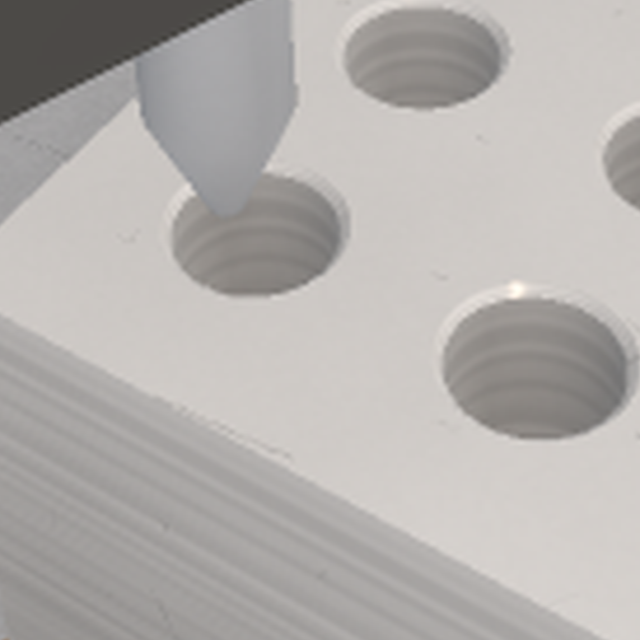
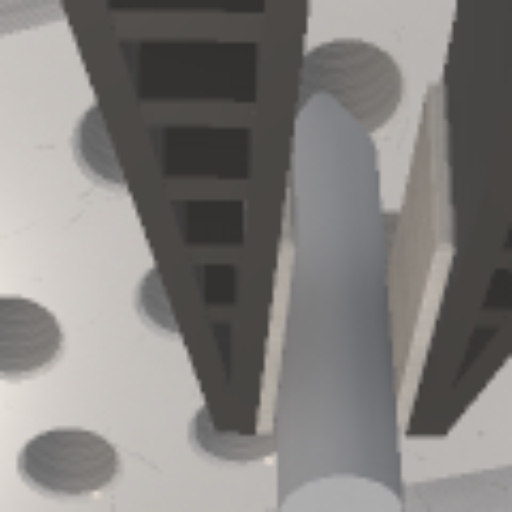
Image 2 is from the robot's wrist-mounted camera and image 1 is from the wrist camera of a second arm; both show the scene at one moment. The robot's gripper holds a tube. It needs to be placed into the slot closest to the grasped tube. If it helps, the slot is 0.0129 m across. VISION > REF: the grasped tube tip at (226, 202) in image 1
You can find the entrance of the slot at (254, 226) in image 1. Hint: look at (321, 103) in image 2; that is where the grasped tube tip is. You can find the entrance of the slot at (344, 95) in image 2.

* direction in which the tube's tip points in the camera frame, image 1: [0.07, 0.81, 0.59]
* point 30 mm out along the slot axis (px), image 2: (358, 279)
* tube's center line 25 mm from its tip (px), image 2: (328, 260)
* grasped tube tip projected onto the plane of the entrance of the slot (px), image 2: (318, 59)
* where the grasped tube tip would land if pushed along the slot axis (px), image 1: (232, 277)
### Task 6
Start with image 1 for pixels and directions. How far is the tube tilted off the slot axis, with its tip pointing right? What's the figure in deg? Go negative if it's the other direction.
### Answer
0
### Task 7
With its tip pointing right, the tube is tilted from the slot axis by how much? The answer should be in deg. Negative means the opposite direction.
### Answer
0
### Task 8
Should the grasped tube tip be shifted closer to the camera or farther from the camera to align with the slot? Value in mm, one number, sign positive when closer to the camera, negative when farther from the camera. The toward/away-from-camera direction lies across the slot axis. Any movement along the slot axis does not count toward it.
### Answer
-5.1
